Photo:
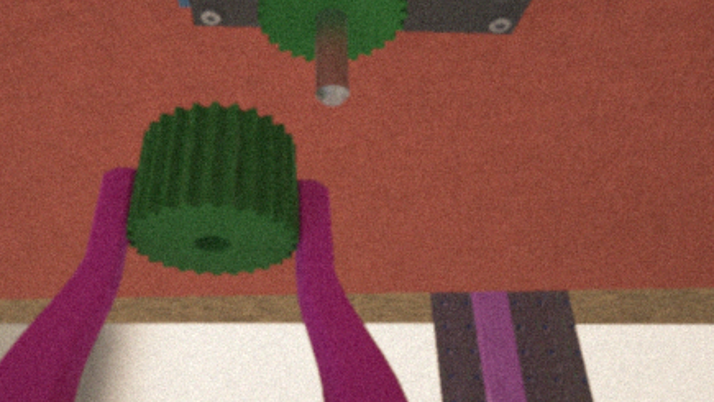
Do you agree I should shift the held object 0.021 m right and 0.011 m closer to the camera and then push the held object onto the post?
No. Tilt the held object's tail end 2° left and 6° farther from the camera, pivoting on its leading end. Then make that move, and slide it straight on.
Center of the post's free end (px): (332, 101)
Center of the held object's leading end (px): (219, 149)
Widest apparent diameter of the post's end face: 20 px
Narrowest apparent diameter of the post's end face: 11 px
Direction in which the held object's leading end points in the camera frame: [0.03, -0.79, 0.61]
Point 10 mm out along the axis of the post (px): (333, 147)
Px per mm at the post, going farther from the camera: 3.0
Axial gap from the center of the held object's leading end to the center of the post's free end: 0.006 m
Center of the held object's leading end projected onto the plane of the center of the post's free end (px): (222, 125)
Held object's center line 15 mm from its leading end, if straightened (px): (211, 219)
